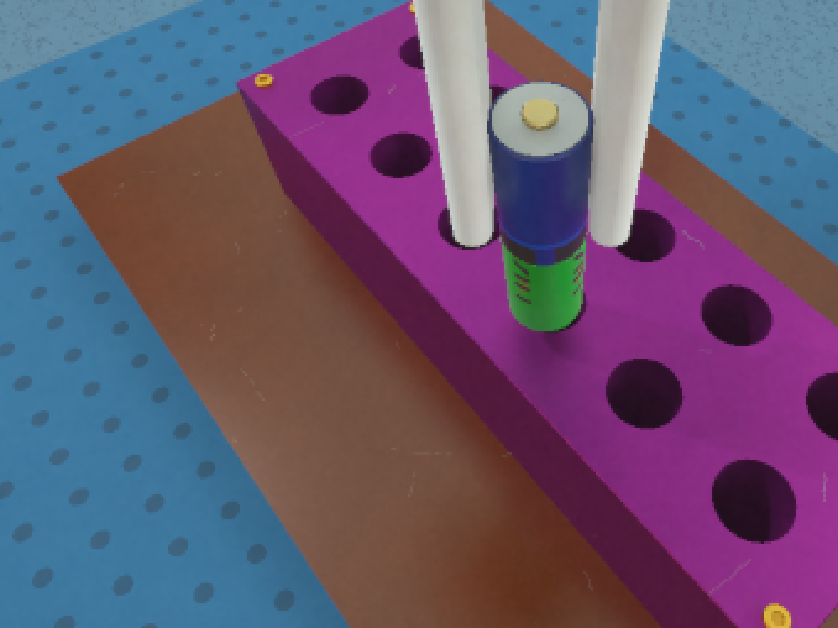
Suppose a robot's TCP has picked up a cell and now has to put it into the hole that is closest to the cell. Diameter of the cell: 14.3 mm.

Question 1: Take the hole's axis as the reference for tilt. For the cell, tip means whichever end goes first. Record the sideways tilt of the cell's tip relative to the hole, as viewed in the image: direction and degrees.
Right, 2.1°
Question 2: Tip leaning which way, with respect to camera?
Away from the camera.
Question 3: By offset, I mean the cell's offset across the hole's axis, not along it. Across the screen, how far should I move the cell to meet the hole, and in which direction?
1.1 mm to the right
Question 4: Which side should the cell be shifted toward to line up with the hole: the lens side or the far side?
the far side
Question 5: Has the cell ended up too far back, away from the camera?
No
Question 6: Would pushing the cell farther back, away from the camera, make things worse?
No
